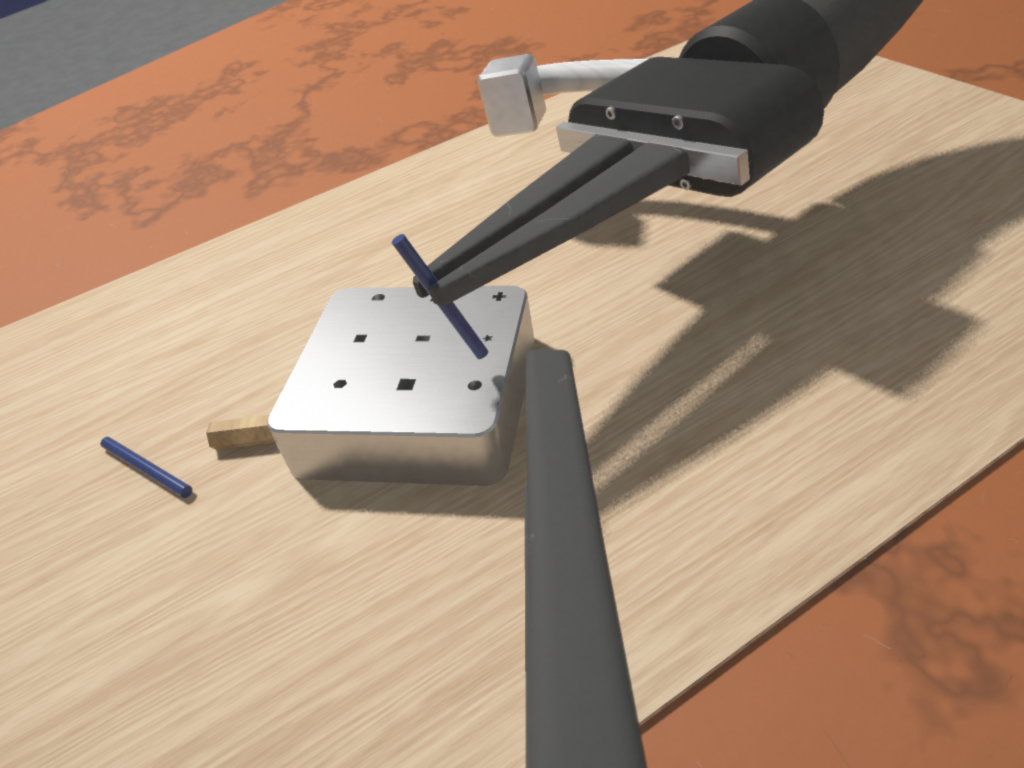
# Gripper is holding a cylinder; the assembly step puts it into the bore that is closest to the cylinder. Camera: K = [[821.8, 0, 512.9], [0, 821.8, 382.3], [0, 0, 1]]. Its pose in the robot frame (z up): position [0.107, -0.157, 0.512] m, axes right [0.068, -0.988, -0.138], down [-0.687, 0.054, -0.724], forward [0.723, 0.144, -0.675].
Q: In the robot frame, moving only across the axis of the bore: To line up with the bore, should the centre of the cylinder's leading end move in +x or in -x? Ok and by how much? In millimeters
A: -x, 7.1 mm
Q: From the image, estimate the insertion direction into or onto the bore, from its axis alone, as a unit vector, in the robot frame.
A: [0.00, 0.00, -1.00]
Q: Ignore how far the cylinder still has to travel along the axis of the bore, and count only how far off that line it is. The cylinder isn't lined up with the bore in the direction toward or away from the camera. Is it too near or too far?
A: Too far
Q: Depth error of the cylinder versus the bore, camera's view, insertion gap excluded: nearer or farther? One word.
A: farther
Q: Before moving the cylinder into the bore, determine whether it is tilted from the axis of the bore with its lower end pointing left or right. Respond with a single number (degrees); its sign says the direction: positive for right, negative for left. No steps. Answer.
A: 20
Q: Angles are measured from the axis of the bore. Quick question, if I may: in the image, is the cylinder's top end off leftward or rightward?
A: It is off 20° leftward.
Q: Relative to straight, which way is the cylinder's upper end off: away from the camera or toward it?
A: Its upper end is off away from the camera.
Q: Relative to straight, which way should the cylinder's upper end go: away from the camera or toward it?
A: Its upper end should go toward the camera.
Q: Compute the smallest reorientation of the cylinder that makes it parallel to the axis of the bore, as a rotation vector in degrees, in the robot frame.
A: [21, 0, 0]
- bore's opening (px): [474, 385]
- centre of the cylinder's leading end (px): [482, 354]
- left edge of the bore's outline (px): [467, 386]
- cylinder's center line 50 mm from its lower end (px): [405, 249]
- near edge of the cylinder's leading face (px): [483, 358]
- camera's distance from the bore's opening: 29.7 cm
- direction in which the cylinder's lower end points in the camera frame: [0.48, 0.66, 0.58]
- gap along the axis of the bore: 8.5 mm
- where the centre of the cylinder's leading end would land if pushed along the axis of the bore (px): [486, 371]
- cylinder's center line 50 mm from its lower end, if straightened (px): [456, 236]
